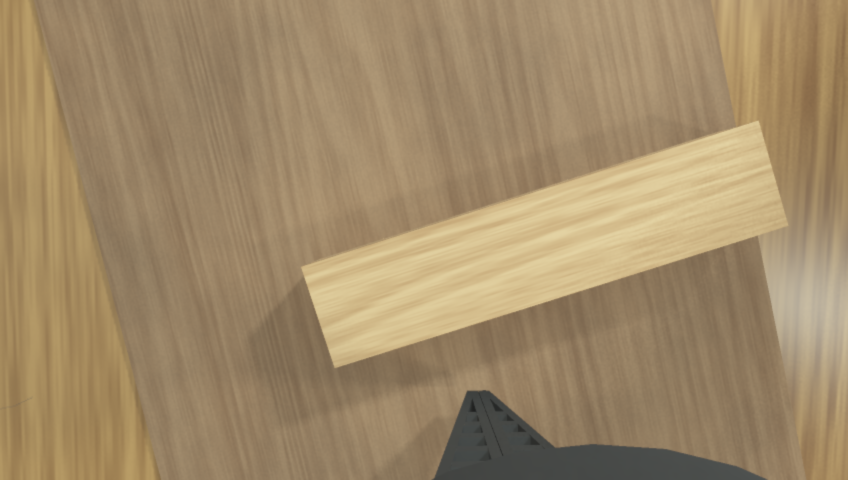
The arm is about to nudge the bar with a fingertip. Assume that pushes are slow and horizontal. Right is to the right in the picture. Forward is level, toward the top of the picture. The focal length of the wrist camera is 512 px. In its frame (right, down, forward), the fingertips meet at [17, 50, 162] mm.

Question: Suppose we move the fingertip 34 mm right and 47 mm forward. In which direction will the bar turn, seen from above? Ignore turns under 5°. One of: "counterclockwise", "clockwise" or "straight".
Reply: counterclockwise

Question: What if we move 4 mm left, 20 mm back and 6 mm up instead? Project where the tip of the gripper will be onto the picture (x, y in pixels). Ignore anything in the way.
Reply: [465, 466]

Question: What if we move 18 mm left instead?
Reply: [420, 396]

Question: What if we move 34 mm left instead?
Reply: [371, 396]

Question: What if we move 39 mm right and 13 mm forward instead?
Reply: [603, 355]
